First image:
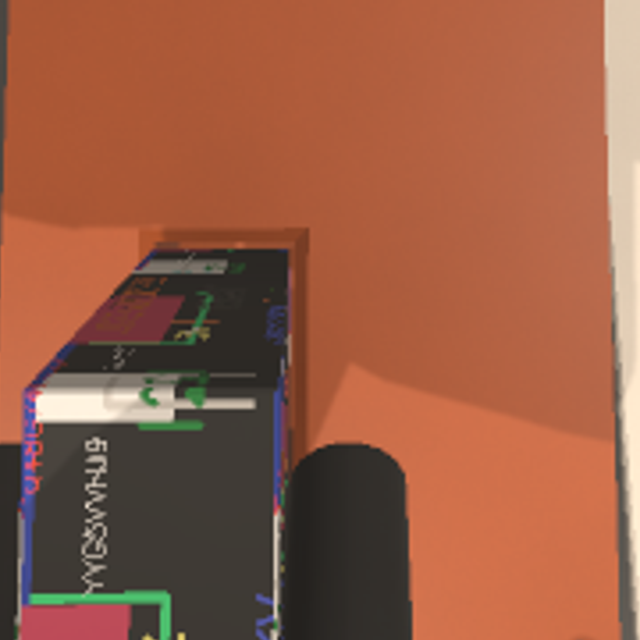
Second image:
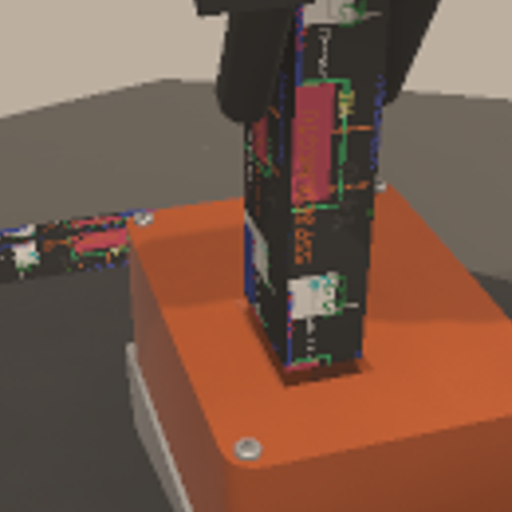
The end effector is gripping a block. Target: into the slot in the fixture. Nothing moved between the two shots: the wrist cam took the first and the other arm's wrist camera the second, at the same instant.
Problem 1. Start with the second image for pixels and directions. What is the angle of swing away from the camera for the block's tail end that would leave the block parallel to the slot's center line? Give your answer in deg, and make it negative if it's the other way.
0

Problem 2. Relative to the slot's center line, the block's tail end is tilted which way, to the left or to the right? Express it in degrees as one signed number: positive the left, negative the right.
0
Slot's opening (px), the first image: [222, 373]
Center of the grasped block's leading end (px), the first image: [220, 376]
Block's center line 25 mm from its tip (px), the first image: [207, 420]
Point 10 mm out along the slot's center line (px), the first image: [217, 388]
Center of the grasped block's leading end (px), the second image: [300, 325]
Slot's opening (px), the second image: [300, 333]
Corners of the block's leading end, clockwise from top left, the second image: [244, 295], [313, 284], [361, 359], [286, 373]
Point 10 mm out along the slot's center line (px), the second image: [301, 300]
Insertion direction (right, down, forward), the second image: [-0.04, 0.76, 0.65]
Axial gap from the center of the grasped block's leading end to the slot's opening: 2.4 mm
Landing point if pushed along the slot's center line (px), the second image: [300, 333]
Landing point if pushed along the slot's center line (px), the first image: [221, 373]
